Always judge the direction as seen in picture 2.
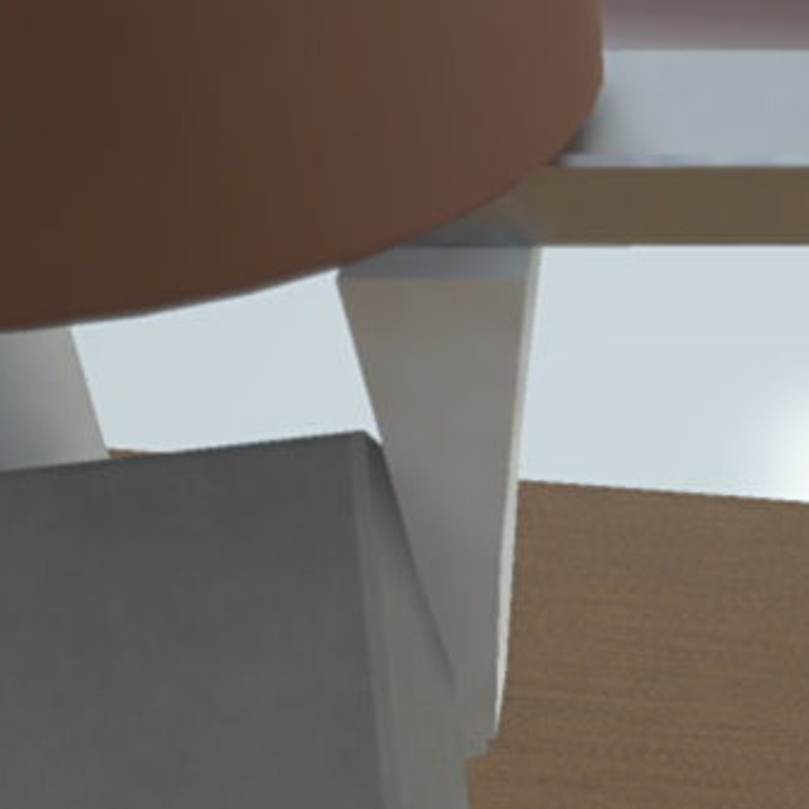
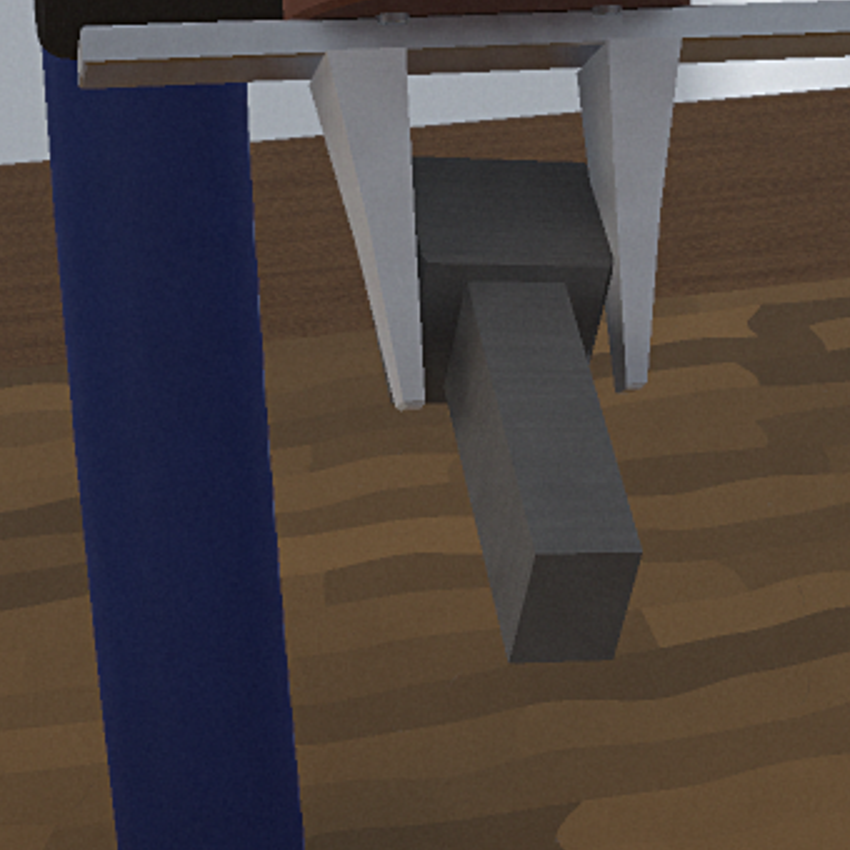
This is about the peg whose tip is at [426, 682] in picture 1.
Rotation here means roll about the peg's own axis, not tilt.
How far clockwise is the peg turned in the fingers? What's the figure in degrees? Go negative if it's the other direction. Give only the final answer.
+6.4
